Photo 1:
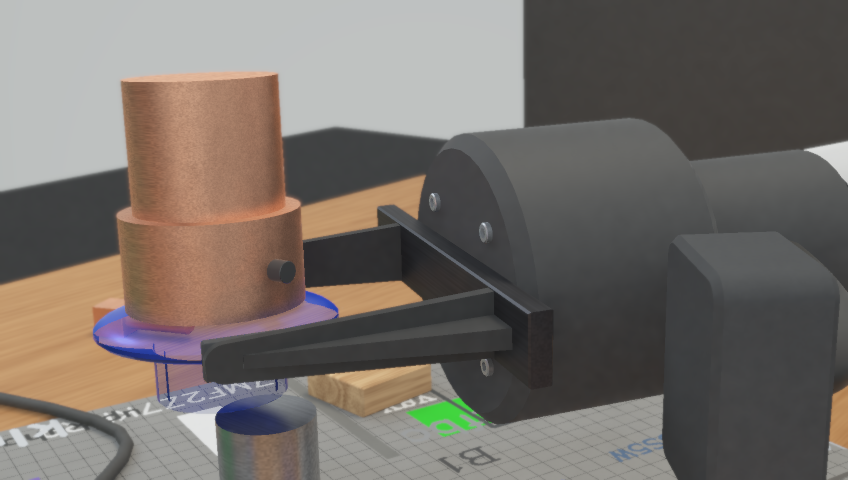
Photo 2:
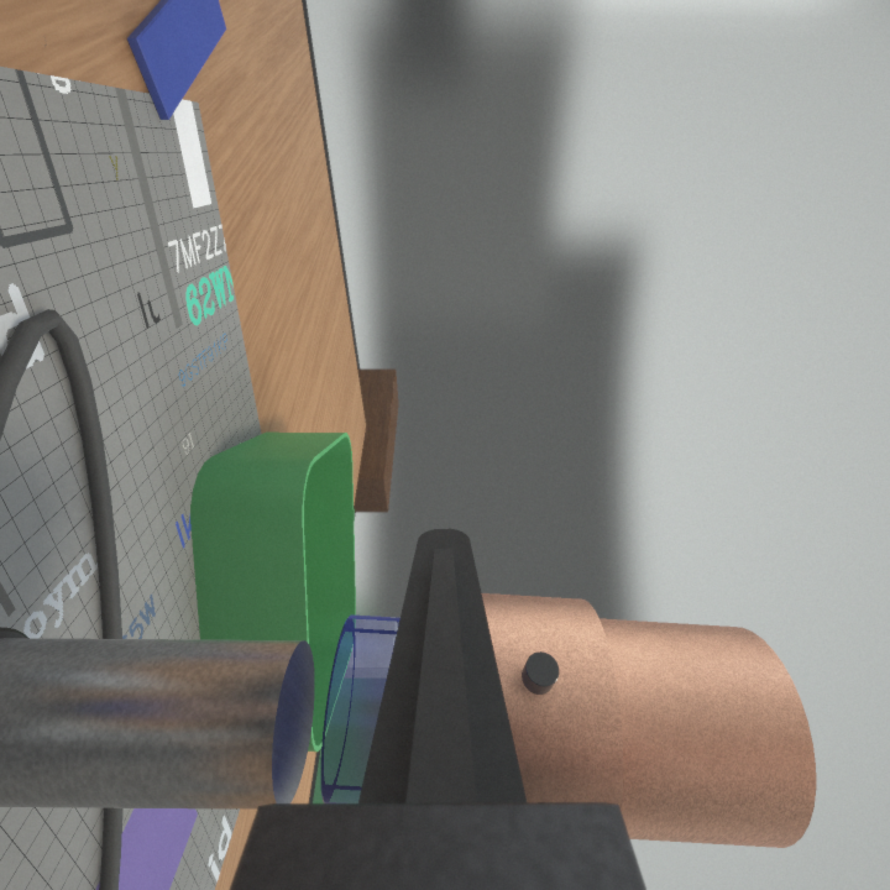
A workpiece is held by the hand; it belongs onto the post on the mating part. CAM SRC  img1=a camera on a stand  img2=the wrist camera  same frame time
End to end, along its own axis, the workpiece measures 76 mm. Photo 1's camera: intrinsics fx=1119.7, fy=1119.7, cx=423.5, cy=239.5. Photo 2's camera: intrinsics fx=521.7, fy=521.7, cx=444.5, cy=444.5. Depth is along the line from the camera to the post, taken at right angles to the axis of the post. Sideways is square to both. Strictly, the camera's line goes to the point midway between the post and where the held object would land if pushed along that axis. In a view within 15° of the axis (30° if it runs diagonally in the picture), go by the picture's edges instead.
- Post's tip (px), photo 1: (266, 413)
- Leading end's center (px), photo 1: (223, 391)
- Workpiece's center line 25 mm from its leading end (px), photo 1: (215, 291)
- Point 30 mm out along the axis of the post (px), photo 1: (258, 295)
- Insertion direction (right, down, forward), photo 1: [0.03, 0.97, 0.26]
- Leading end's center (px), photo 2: (340, 703)
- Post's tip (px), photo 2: (296, 719)
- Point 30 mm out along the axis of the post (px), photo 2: (478, 720)
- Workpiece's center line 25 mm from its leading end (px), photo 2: (475, 711)
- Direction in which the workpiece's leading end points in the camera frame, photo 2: [-1.00, -0.06, -0.01]
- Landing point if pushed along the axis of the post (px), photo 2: (312, 703)
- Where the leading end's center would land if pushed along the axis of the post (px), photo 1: (224, 411)
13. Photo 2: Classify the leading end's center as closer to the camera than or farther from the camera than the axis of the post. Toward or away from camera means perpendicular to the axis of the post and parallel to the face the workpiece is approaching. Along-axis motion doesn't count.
Farther
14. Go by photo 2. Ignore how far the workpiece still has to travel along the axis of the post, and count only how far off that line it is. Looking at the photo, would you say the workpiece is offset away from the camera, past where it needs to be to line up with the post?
Yes
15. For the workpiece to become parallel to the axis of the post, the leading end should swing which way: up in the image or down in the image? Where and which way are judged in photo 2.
Down
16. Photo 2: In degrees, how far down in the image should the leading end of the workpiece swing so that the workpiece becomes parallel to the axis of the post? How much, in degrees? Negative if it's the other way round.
2.6
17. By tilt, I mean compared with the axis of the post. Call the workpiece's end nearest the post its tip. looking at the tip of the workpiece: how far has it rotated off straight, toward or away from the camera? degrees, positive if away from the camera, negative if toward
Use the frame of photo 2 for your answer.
-1.7°
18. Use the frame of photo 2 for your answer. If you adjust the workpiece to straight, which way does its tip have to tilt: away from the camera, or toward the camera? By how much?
Away from the camera, 1.7 degrees
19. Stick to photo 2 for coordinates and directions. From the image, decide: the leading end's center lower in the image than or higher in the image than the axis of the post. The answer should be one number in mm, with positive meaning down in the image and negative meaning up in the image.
-3
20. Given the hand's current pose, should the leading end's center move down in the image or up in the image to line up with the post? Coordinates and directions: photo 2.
Down
